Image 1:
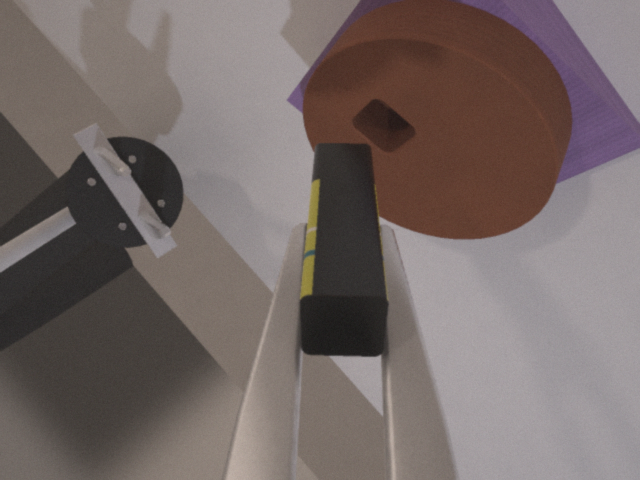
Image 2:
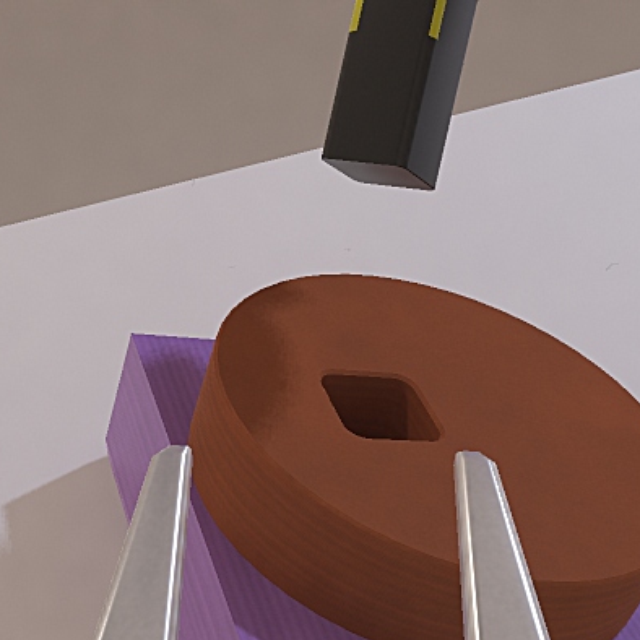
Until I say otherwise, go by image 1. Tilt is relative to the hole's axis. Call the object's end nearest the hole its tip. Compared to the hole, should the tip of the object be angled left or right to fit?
Right.
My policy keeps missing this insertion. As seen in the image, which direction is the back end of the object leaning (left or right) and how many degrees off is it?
Right, 15.0 degrees
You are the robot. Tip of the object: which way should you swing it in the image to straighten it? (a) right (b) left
a
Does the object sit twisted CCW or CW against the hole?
It sits twisted 35.0° CCW.
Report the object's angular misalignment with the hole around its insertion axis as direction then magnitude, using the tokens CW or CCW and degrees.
CCW 35.0
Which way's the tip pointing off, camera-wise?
Away from the camera.
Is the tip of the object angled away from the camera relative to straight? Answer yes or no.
yes
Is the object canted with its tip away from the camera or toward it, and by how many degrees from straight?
Tip away from the camera, 30.0°
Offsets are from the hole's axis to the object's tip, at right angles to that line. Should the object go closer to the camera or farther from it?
Farther
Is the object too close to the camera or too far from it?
Too close
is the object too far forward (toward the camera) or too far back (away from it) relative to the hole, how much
too far forward, 20.0 mm
